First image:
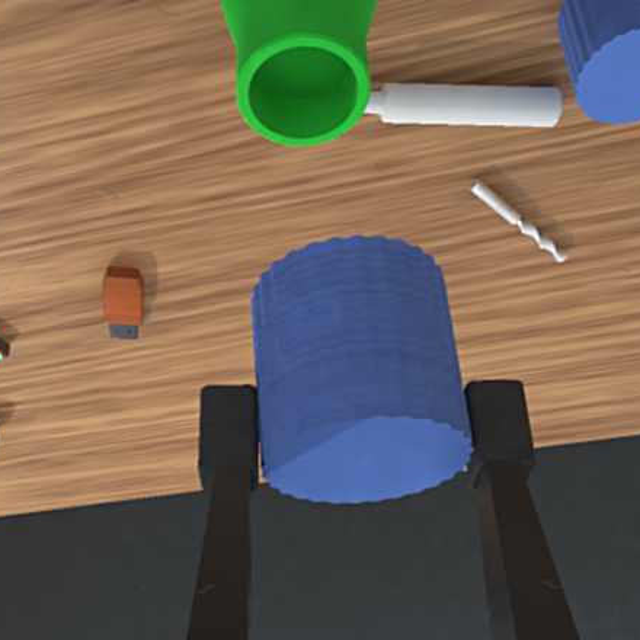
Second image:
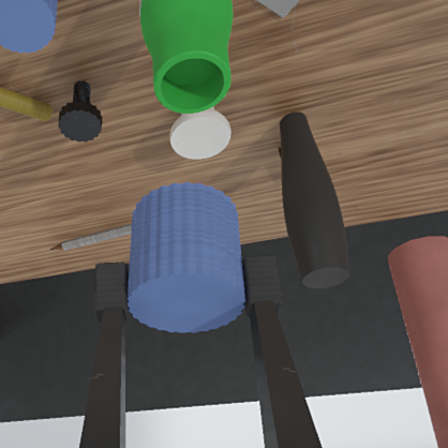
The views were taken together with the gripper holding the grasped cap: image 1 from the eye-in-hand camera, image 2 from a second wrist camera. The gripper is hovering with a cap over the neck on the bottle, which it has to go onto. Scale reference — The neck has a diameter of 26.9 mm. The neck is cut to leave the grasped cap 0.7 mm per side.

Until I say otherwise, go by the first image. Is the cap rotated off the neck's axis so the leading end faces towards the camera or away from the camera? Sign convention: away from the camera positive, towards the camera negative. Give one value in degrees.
-6

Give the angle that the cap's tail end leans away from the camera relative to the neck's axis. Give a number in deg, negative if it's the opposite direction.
6

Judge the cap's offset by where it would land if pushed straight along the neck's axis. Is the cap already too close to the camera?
Yes

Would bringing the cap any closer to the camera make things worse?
Yes
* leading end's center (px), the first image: (347, 295)
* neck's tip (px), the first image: (303, 94)
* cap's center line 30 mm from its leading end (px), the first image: (366, 460)
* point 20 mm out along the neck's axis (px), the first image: (306, 165)
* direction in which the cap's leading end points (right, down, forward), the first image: [-0.05, -0.90, 0.43]
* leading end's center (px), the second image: (184, 219)
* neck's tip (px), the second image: (192, 85)
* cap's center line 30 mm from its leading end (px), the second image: (185, 304)
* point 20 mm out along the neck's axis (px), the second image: (196, 128)
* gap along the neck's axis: 54.2 mm
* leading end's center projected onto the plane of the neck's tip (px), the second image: (175, 93)
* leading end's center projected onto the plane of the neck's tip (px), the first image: (332, 82)
